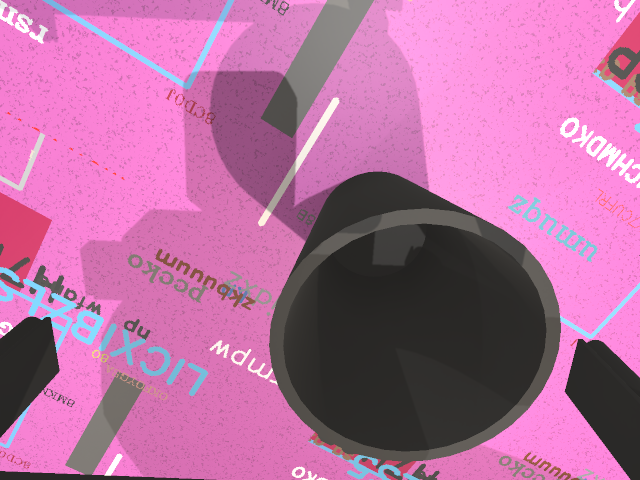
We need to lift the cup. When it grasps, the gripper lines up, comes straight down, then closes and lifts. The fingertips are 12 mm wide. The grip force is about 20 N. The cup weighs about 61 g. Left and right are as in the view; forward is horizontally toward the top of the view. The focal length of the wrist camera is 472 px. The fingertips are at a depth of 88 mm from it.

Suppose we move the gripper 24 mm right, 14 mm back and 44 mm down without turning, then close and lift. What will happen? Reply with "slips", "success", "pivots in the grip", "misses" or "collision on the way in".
success
